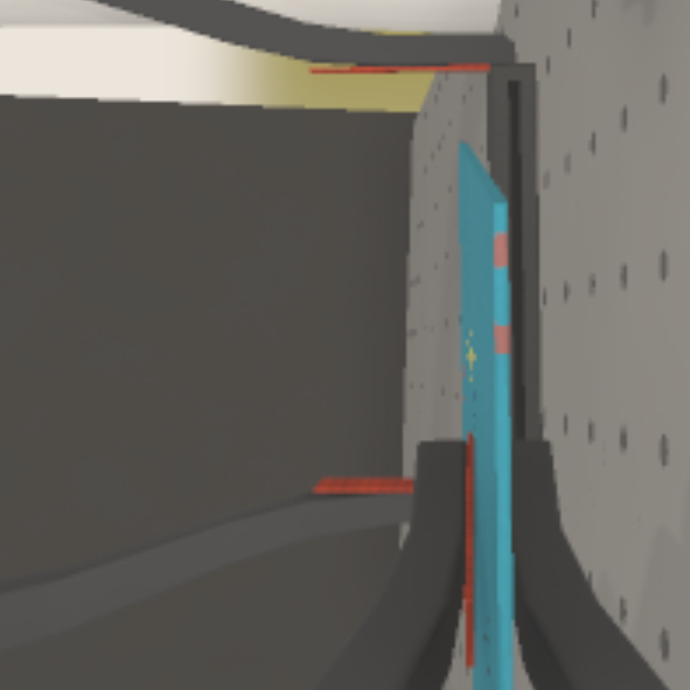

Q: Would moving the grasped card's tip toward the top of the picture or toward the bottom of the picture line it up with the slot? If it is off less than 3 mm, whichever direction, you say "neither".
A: Up
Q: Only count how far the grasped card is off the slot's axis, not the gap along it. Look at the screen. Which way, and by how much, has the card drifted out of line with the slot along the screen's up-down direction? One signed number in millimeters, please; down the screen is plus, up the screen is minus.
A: +7 mm
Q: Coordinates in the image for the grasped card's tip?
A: [464, 356]
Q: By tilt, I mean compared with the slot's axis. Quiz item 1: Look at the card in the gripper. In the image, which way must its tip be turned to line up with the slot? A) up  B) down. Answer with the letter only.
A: B
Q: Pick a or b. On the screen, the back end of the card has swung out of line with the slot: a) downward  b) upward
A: a
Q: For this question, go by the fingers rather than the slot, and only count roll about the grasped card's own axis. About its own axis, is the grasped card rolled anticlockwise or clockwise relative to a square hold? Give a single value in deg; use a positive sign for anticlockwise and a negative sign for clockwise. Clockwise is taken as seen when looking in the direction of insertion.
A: 0
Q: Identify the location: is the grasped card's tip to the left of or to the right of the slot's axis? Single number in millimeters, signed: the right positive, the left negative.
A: -7
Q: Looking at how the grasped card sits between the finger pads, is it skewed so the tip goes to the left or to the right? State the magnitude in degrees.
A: 2° left
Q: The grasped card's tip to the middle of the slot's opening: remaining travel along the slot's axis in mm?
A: Unclear when looking along the axis: roughly 4 to 23 mm. A side view would help.
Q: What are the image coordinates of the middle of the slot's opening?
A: [517, 288]
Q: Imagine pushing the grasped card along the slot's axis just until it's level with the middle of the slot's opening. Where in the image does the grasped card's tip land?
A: [464, 345]
